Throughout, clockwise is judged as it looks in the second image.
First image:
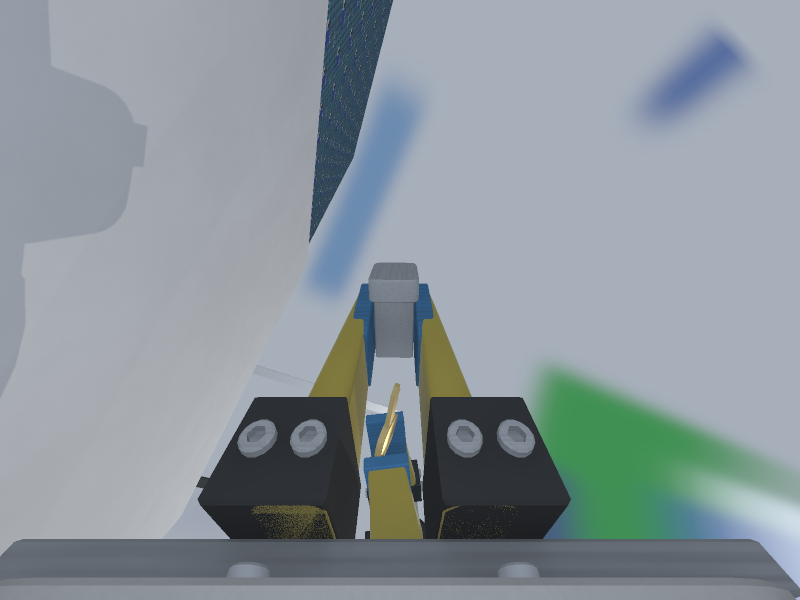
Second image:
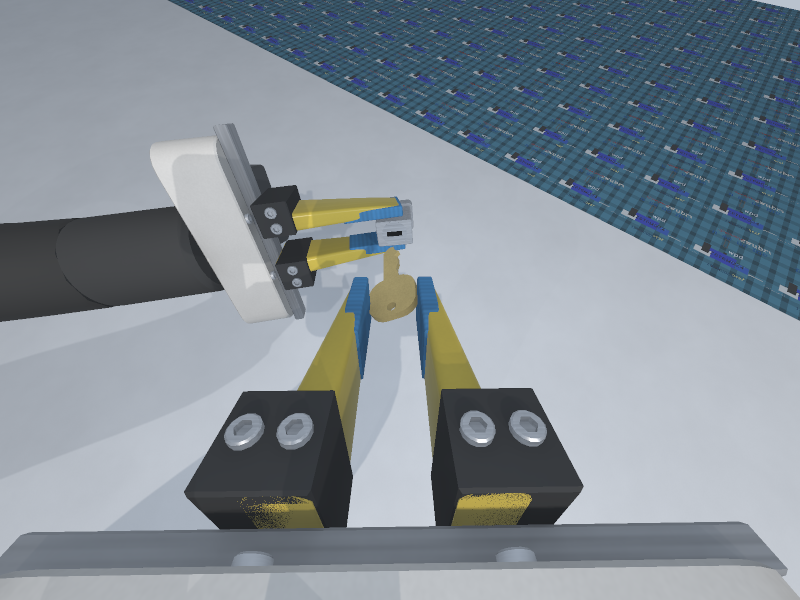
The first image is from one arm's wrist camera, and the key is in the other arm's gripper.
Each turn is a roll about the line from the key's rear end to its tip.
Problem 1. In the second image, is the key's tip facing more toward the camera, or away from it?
Away
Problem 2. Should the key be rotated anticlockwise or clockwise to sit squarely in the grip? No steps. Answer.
Clockwise
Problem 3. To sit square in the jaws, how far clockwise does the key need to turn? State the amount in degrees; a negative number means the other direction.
24
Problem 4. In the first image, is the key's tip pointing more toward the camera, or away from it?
Toward
